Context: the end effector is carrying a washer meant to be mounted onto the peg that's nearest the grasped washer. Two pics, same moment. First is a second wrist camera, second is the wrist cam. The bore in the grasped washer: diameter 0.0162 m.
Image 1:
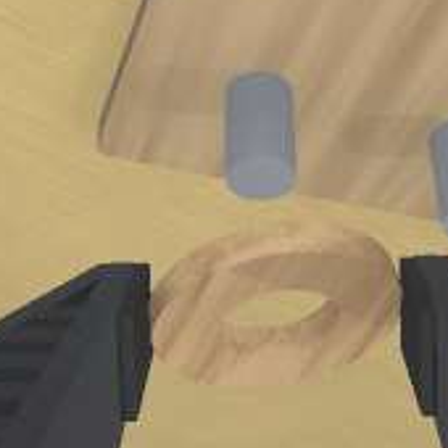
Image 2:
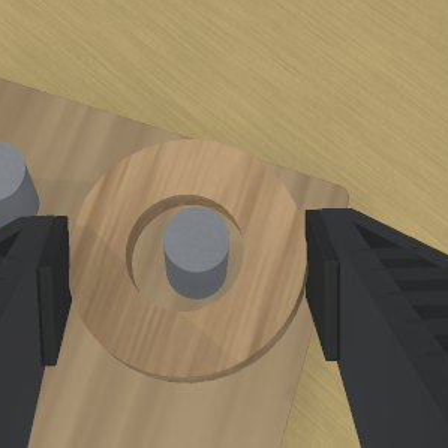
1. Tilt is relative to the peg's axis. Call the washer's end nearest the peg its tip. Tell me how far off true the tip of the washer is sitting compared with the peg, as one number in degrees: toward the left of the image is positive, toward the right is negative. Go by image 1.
8.3°
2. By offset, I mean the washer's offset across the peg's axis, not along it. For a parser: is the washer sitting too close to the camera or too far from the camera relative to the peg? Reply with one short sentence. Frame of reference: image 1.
It is too close to the camera.
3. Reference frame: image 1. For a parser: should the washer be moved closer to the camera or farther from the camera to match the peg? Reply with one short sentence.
It should be moved farther from the camera.
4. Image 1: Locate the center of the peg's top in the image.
(261, 179)
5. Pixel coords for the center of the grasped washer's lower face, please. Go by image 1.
(273, 295)
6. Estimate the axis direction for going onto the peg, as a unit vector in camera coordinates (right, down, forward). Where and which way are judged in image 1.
[0.00, -0.73, 0.68]
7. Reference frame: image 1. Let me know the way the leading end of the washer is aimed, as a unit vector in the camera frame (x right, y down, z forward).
[-0.15, -0.72, 0.68]
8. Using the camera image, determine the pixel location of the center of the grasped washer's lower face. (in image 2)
(189, 260)
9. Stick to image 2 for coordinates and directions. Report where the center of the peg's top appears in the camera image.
(196, 238)
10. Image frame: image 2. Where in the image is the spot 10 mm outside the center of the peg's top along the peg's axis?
(196, 219)
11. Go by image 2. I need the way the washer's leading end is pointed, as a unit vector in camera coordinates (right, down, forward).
[0.18, 0.47, 0.86]
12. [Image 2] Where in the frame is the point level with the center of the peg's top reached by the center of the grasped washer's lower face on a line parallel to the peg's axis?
(190, 310)
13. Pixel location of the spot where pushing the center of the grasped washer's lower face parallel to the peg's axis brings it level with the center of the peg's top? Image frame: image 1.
(268, 129)
